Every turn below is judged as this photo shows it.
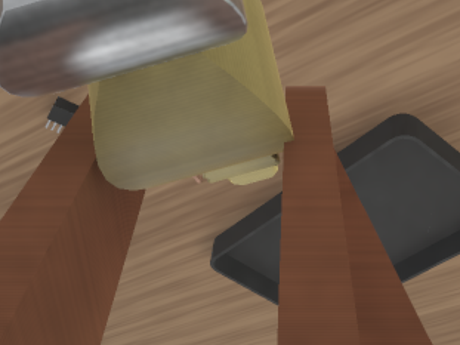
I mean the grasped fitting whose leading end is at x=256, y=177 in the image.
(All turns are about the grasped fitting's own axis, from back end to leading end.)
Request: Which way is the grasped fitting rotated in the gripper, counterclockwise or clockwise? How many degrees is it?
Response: counterclockwise, 13°
